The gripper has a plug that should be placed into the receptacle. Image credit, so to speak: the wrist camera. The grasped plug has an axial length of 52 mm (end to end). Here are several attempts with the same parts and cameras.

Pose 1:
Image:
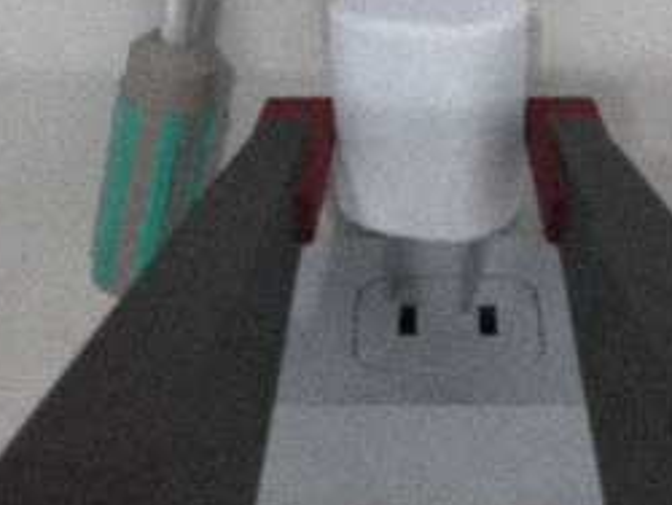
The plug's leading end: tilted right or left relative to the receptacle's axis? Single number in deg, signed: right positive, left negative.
0
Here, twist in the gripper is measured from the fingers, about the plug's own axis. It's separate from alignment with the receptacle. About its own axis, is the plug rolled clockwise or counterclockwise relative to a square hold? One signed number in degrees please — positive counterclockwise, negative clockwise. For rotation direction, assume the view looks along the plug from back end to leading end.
-16
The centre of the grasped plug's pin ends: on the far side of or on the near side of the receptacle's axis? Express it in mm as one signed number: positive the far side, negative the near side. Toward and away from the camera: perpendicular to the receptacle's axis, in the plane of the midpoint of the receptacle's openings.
+5.2
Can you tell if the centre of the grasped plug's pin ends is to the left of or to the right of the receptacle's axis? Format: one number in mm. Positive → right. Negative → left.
-2.6
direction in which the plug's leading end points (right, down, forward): [0.01, 0.92, 0.39]

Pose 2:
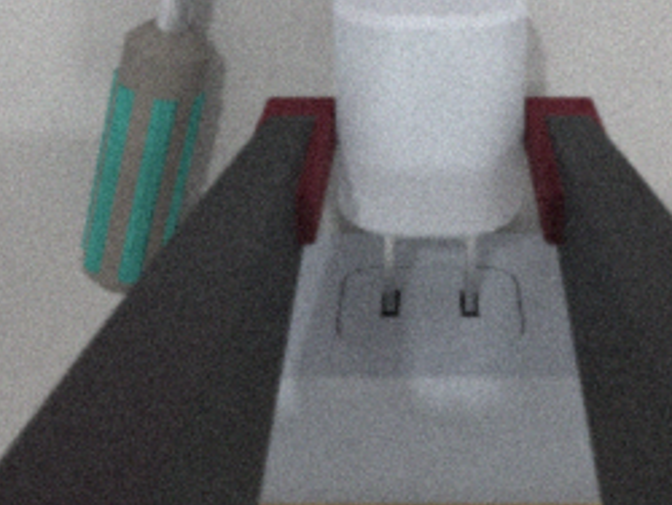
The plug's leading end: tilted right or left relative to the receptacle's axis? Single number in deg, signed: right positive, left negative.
0
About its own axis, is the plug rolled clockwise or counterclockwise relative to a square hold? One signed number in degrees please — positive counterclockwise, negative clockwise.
0
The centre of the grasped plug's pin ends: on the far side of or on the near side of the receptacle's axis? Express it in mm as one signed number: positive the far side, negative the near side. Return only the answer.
0.0
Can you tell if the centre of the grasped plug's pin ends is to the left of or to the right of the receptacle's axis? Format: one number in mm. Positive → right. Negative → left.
0.0
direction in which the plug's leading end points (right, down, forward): [0.00, 0.94, 0.35]

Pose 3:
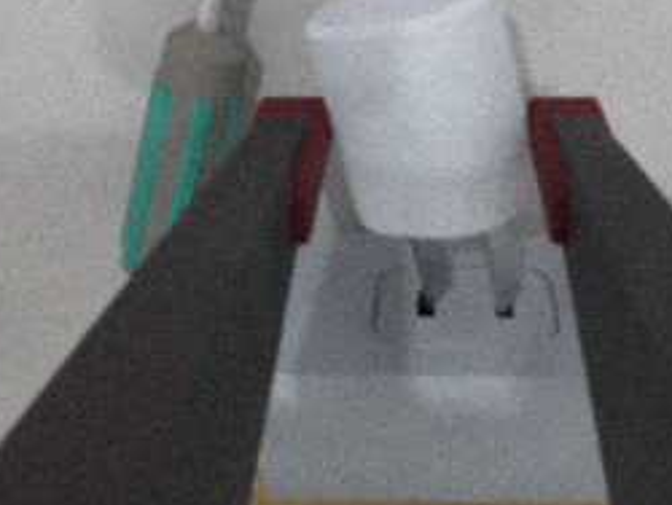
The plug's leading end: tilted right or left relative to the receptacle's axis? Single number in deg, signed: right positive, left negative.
+13
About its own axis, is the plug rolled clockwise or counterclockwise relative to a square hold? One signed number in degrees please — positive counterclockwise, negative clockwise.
-28
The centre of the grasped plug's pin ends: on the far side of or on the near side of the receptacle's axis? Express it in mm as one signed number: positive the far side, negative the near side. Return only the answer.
-1.2
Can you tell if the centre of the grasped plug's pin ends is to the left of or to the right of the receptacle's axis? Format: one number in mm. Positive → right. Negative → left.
+1.5
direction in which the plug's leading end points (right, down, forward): [0.23, 0.91, 0.34]

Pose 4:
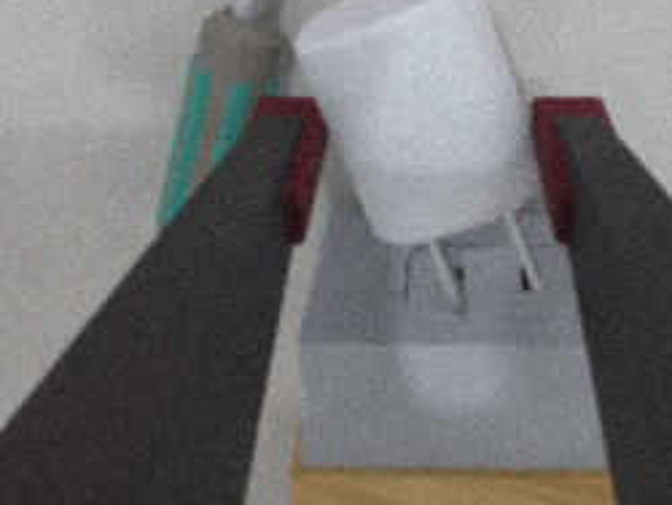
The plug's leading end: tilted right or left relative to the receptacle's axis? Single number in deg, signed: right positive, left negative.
+21
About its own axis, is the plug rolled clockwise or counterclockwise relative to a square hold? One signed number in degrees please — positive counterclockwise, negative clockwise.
0
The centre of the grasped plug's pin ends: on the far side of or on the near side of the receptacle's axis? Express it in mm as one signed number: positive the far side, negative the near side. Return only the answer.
-9.2
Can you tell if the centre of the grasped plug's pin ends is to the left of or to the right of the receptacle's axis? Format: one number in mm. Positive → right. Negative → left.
+1.2
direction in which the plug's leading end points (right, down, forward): [0.35, 0.89, 0.30]

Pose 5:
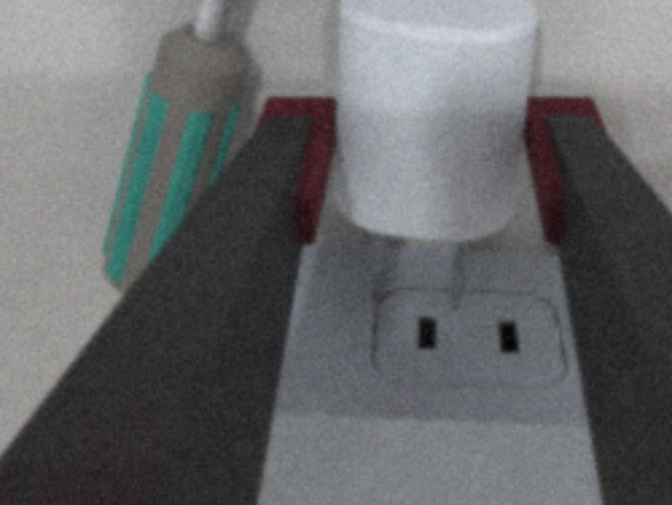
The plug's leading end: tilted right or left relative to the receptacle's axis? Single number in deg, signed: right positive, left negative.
-1
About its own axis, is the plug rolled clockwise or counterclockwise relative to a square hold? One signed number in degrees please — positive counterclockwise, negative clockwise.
-5
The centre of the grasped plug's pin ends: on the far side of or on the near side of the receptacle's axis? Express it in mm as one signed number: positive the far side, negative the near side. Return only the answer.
+8.5
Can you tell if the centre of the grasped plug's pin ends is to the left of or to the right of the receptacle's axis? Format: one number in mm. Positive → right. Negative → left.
-8.7
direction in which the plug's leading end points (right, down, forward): [-0.07, 0.91, 0.42]

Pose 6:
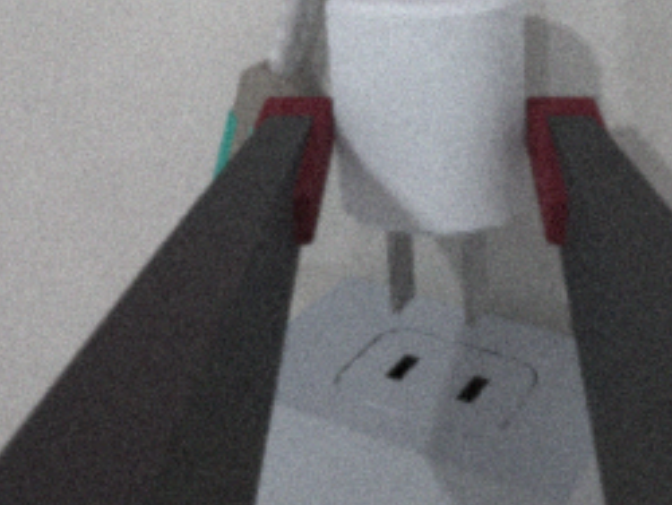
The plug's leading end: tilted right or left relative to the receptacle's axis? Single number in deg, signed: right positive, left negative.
+5
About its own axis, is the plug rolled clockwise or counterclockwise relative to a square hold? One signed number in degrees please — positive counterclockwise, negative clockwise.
-24
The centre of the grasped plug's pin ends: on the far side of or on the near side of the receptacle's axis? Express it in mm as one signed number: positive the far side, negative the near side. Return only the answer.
-0.2
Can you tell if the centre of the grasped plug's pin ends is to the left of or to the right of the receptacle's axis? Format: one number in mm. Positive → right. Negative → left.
-0.1
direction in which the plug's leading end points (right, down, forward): [0.05, 0.97, 0.26]

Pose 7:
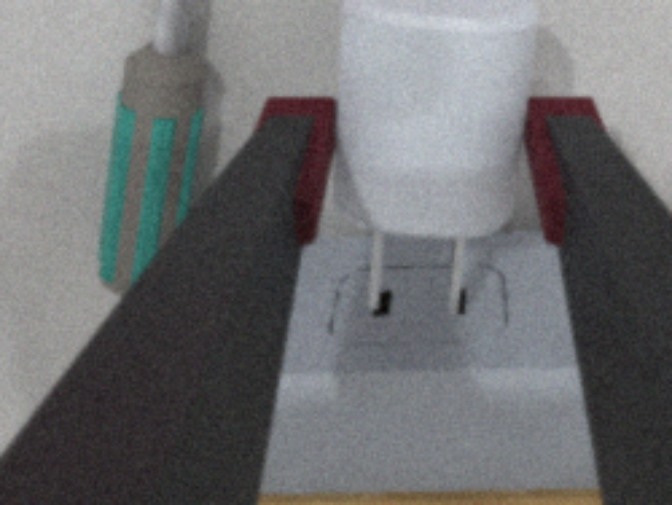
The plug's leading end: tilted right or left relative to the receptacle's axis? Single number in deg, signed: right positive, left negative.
-8
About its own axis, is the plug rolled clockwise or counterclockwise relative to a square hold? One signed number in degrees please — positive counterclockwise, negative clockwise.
0
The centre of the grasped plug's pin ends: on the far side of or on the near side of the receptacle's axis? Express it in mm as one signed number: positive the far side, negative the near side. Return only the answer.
-7.5
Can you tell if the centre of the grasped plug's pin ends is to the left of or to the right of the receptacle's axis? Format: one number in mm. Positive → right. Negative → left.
-1.1
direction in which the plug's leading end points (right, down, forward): [-0.09, 0.93, 0.35]

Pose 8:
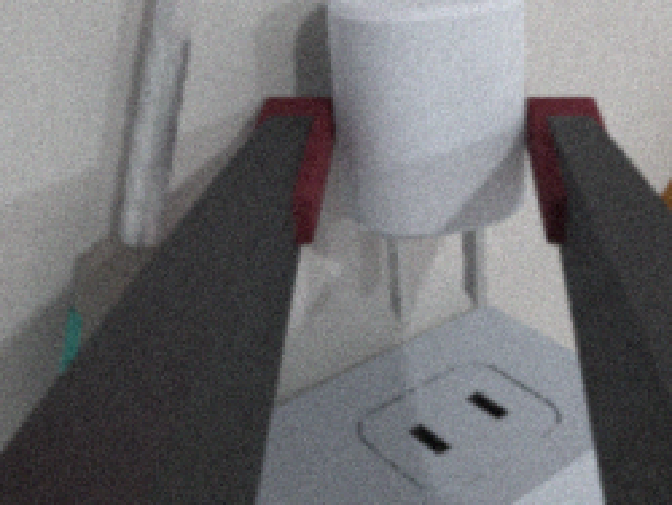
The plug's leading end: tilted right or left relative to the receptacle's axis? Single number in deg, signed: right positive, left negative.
+1
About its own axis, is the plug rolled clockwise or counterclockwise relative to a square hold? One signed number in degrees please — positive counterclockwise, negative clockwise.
+18
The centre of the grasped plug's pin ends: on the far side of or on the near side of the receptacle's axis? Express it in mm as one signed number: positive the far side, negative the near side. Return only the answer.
+3.7
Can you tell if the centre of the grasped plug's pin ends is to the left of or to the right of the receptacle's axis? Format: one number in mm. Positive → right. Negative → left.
-3.1
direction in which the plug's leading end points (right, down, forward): [0.04, 0.96, 0.29]
